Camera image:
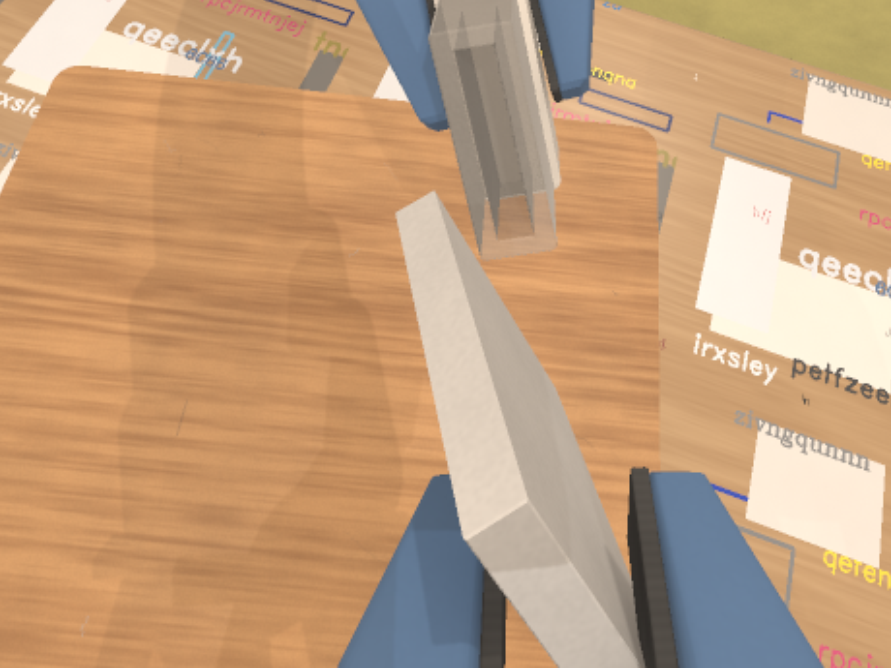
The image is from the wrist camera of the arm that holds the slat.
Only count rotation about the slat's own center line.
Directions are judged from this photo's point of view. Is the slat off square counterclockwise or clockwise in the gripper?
Counterclockwise
